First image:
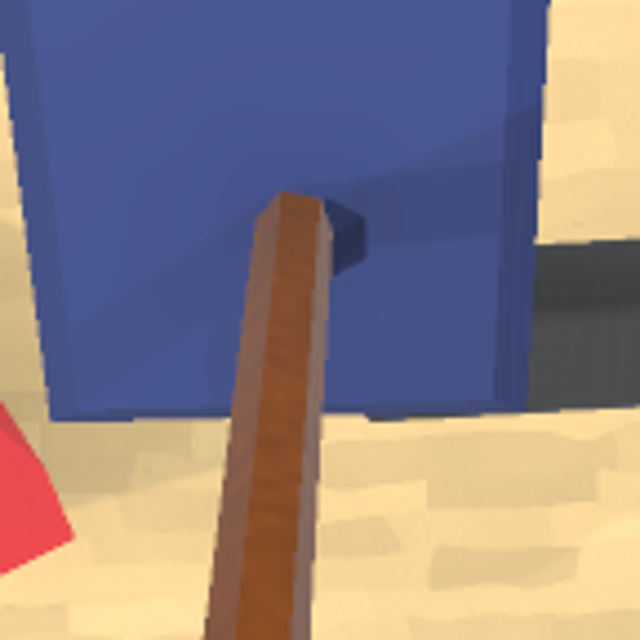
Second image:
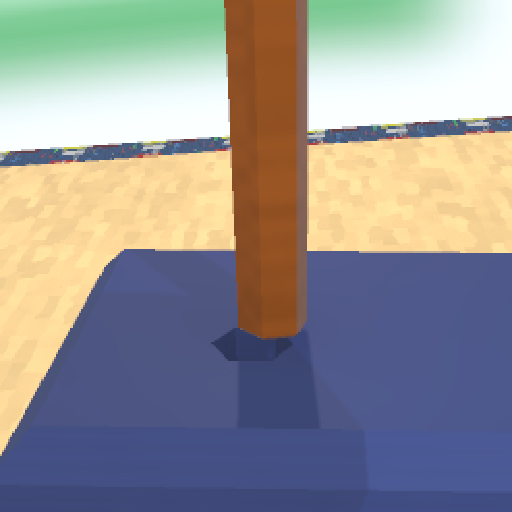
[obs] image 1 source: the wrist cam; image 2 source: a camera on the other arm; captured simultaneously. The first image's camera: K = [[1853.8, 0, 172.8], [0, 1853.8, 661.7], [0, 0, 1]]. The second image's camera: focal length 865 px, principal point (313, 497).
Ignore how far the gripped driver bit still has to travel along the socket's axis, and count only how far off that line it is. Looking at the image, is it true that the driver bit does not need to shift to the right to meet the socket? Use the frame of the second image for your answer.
Yes

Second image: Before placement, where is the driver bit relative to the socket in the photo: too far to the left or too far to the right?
It's too far to the right.

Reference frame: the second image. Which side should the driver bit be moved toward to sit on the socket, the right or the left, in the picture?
left

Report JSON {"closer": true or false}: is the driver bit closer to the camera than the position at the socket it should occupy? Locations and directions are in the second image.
{"closer": false}

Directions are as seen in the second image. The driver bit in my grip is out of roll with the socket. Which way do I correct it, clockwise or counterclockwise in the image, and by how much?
Clockwise, by 17°.

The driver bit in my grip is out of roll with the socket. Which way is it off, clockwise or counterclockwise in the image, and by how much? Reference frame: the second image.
Counterclockwise, by 17°.
